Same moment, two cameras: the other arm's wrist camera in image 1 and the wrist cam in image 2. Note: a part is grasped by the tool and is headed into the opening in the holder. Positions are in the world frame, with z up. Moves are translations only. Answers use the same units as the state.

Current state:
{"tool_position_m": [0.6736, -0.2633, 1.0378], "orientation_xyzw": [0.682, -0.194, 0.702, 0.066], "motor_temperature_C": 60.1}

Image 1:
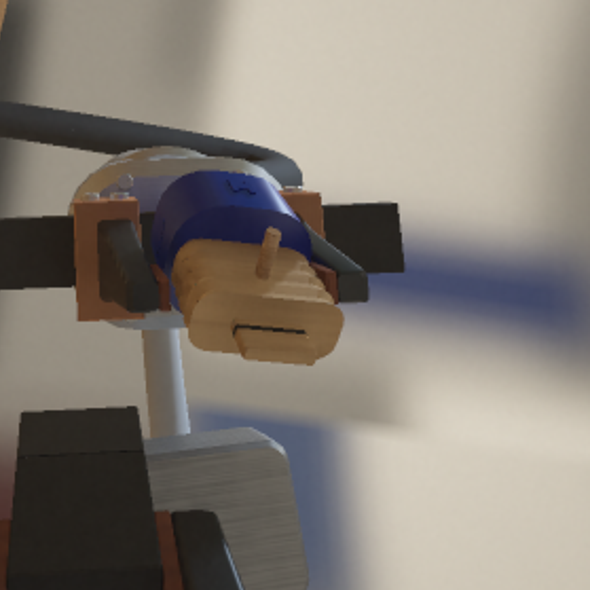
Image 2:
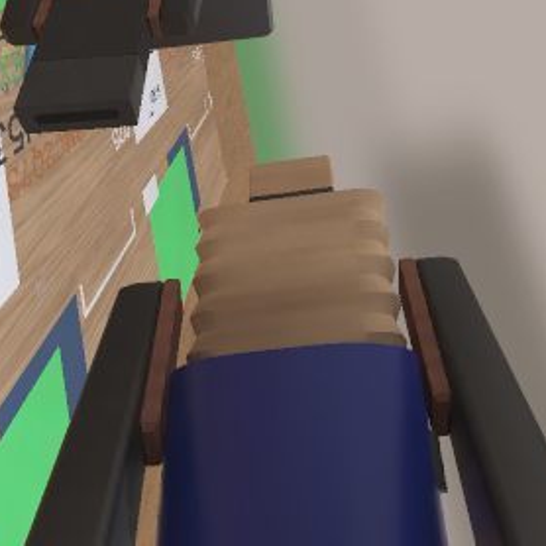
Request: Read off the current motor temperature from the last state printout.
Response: 60.1 C
